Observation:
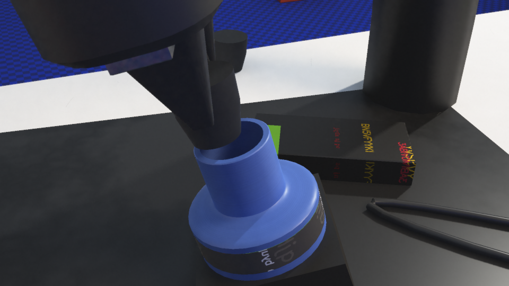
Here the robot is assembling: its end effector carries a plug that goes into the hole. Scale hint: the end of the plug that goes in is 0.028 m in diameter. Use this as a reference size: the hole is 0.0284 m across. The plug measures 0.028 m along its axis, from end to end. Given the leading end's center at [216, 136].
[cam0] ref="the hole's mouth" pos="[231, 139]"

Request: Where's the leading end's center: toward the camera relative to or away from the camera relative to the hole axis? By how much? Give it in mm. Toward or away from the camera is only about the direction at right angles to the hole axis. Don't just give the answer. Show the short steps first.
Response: Leading end at [216, 136], hole at [231, 139]
Gap along the axis ≈ 3.1 mm
Pushed straight in, it lands at [219, 142]
Its miss has a component of 1.9 px away from the camera
Scale that way ≈ 1.21 px/mm
Offset = 1.9 / 1.21 = 1.6 mm
Answer: away, 1.6 mm

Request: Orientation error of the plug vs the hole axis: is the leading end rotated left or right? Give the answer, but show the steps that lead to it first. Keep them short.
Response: Leading end at [216, 136]
10 mm back along its center line: [210, 115]
If it were straight, that would be at [209, 116]
The difference has a component of 0.7 px right
At about 2.4 px/mm, that's 0.7 / 2.4 = 0.3 mm
Its tail end leans asin(0.3 / 10) = 2° that way, so its leading end points left
Answer: left

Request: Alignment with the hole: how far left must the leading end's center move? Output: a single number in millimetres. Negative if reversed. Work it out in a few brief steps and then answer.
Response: Leading end at [216, 136], hole at [231, 139]
Gap along the axis ≈ 3.1 mm
Pushed straight in, it lands at [219, 142]
Its miss has a component of 12.3 px left
Scale that way ≈ 2.34 px/mm
Offset = 12.3 / 2.34 = 5.3 mm
Answer: -5.3
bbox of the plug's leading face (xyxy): [193, 123, 240, 149]
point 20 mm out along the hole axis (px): [217, 100]
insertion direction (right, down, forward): [0.26, 0.80, 0.54]
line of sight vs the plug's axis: 63°
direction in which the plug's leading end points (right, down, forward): [0.24, 0.84, 0.48]
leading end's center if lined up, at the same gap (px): [229, 133]
